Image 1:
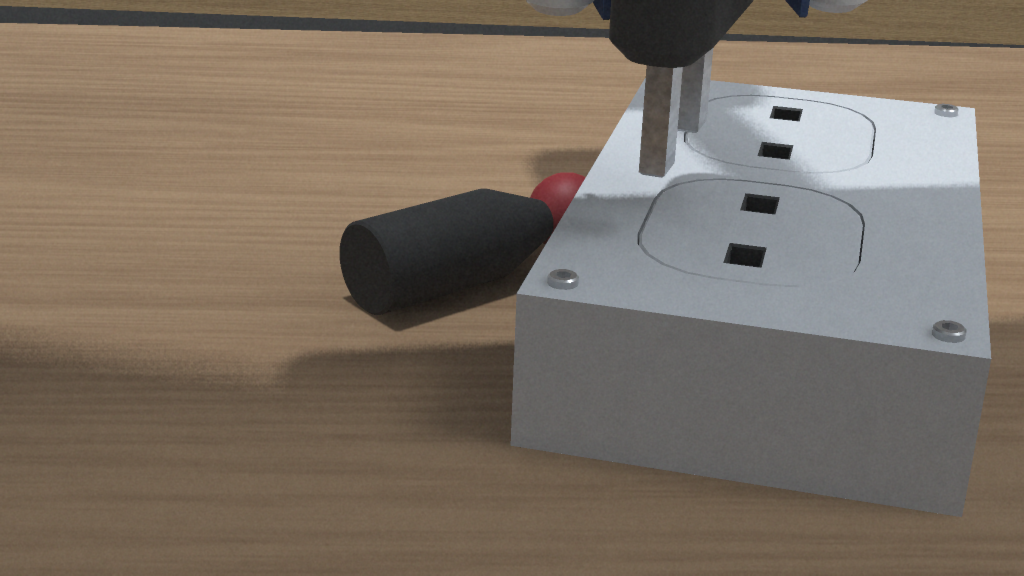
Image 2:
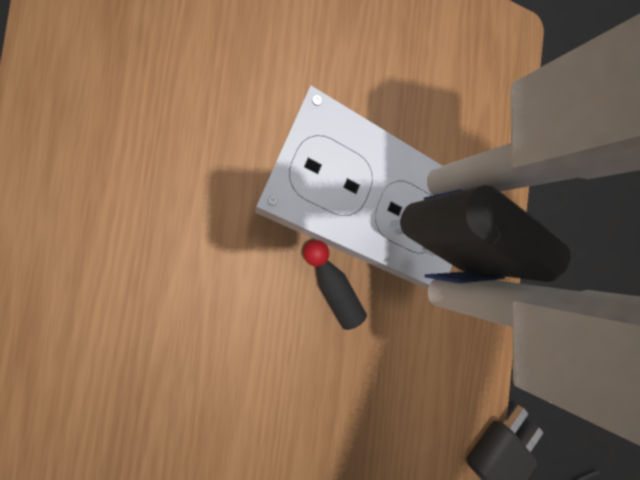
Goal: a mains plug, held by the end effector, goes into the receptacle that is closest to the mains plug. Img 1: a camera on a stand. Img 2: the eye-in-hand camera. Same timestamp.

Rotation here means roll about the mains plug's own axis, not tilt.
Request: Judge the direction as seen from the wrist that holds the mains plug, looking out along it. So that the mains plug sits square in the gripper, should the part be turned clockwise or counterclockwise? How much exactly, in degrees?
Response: Counterclockwise, 29 degrees
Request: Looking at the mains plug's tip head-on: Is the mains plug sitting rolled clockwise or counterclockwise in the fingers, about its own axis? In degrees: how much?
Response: Counterclockwise, 29 degrees
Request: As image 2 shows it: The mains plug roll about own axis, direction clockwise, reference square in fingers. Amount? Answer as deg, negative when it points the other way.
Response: +29
